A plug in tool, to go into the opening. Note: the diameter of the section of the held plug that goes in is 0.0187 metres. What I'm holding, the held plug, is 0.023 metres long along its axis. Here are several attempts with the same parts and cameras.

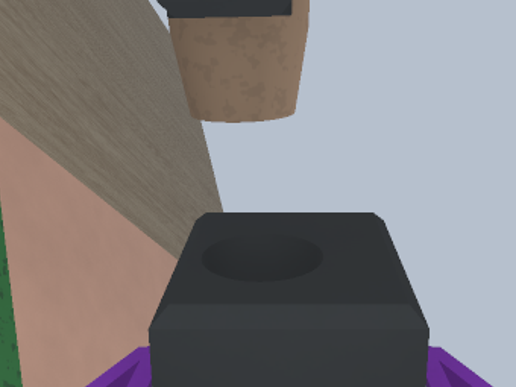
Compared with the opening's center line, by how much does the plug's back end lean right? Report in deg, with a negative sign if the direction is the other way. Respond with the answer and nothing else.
-1
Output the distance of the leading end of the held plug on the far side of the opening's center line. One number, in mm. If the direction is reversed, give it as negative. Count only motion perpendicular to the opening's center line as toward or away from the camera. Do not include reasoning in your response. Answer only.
-4.0
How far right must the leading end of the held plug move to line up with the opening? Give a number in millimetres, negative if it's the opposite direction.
2.5
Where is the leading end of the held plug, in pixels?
[243, 113]
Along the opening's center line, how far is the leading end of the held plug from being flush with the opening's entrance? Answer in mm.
23.3 mm

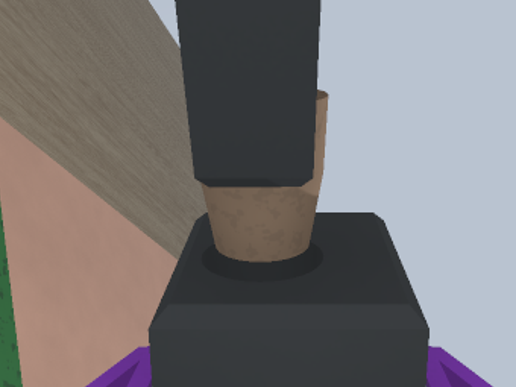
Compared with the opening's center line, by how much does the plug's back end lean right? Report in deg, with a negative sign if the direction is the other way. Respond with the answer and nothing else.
0
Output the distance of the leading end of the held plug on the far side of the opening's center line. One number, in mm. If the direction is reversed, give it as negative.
0.0
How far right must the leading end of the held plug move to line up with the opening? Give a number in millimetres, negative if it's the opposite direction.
0.0
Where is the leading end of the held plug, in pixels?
[262, 243]
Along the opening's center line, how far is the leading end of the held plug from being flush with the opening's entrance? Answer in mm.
2.1 mm

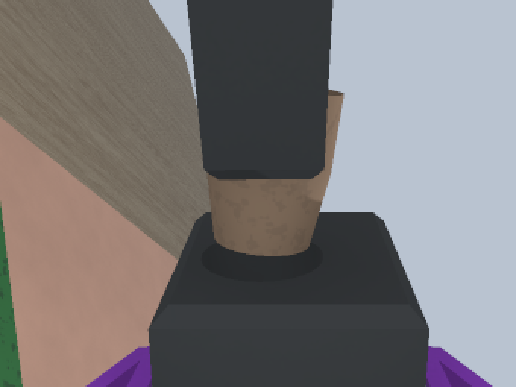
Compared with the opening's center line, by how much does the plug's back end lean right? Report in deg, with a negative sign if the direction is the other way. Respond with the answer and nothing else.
6
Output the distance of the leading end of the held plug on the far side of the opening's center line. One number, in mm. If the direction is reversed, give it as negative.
-1.7
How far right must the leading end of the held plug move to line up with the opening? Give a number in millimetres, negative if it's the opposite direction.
0.1
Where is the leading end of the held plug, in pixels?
[262, 239]
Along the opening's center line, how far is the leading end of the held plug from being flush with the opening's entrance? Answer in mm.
3.3 mm

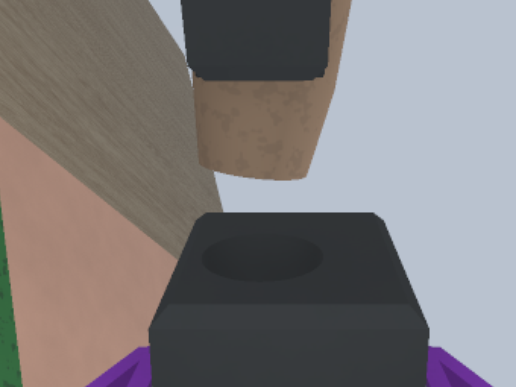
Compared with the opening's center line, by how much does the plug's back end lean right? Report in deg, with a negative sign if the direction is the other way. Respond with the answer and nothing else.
8
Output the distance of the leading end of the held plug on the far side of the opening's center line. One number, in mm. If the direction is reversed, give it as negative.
-9.9
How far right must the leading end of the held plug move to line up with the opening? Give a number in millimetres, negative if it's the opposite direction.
1.2
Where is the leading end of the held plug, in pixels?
[253, 168]
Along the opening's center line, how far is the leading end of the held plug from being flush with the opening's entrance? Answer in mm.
16.8 mm
